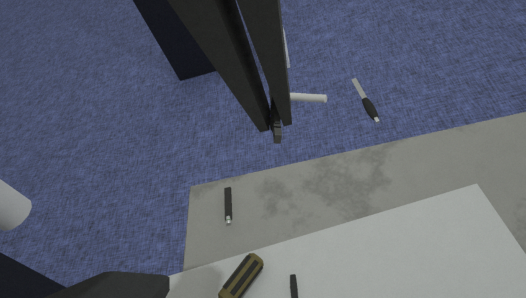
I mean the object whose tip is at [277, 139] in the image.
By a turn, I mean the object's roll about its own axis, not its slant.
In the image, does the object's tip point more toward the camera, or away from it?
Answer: Toward

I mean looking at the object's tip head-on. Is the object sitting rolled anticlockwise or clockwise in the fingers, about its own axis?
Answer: Clockwise

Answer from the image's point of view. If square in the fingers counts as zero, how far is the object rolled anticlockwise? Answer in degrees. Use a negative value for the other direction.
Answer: -22.3
